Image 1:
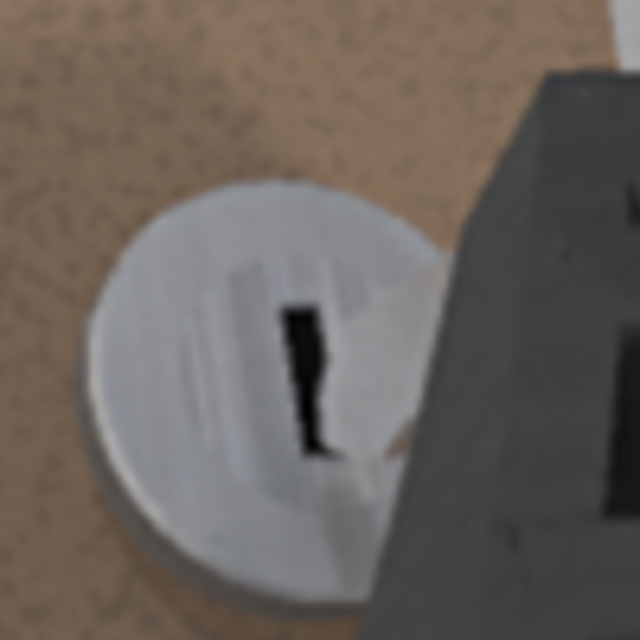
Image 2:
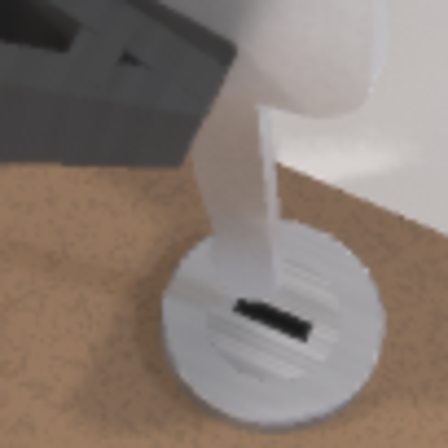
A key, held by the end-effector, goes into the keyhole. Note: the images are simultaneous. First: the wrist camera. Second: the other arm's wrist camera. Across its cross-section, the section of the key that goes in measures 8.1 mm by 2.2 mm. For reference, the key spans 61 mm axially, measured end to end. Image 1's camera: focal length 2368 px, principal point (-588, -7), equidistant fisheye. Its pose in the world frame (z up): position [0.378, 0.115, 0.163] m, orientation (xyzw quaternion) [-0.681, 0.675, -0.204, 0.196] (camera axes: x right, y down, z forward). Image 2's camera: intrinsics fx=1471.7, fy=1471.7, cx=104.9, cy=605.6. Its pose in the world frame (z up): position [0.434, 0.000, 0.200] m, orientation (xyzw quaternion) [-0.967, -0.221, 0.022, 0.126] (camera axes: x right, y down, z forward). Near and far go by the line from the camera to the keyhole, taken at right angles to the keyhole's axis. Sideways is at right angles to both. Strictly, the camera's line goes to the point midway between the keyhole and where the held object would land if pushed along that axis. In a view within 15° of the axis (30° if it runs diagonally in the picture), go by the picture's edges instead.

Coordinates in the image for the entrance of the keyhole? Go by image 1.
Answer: (310, 380)
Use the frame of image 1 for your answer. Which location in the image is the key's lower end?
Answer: (343, 422)
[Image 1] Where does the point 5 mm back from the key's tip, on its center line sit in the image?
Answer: (383, 399)
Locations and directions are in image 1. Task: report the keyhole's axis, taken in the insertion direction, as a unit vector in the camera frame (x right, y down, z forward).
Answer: [-0.01, 0.54, 0.84]
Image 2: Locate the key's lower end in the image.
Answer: (245, 289)
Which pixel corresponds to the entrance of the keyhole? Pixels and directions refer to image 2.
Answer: (273, 317)
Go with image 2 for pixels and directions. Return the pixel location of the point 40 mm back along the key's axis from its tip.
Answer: (209, 15)
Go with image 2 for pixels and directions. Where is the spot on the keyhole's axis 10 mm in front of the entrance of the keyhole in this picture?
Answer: (286, 272)
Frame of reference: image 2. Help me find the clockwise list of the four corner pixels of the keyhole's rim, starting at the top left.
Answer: (241, 292), (314, 324), (305, 343), (232, 311)
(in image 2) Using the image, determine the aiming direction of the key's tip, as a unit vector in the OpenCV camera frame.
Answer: [0.16, 0.33, 0.93]
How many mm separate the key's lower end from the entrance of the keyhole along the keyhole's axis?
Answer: 3.2 mm
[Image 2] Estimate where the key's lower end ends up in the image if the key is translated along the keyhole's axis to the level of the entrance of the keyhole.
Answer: (241, 303)
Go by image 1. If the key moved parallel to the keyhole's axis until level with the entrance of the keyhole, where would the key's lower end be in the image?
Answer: (320, 447)
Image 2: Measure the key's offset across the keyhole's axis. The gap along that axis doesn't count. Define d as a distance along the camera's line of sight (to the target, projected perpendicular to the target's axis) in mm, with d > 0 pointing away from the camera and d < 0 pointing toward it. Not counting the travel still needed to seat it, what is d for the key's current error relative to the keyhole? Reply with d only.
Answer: 0.8
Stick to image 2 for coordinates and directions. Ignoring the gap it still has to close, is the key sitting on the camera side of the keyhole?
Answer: No
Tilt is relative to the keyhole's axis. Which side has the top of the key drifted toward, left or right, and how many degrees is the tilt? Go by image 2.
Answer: Left, 11°
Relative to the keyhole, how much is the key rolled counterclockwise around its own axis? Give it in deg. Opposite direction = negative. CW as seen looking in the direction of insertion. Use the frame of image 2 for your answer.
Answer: 0
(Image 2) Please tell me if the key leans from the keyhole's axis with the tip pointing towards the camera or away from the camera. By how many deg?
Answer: towards, 2°
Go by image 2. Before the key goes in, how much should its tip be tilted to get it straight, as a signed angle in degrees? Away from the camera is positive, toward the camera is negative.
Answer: +2°
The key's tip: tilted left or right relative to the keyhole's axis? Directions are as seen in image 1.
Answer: left
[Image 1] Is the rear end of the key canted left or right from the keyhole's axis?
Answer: right
